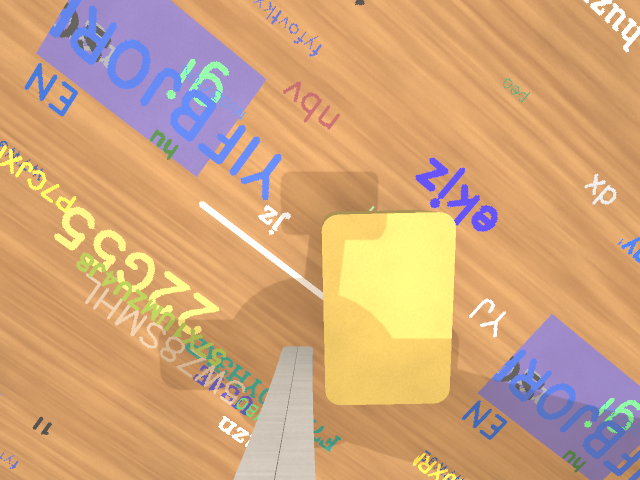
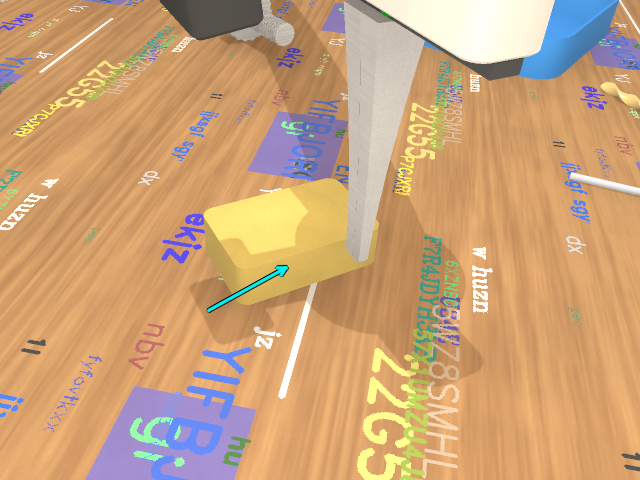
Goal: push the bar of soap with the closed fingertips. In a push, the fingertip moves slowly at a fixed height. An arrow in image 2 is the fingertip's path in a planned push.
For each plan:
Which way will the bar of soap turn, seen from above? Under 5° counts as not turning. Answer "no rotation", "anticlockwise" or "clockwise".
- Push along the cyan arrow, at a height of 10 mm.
anticlockwise
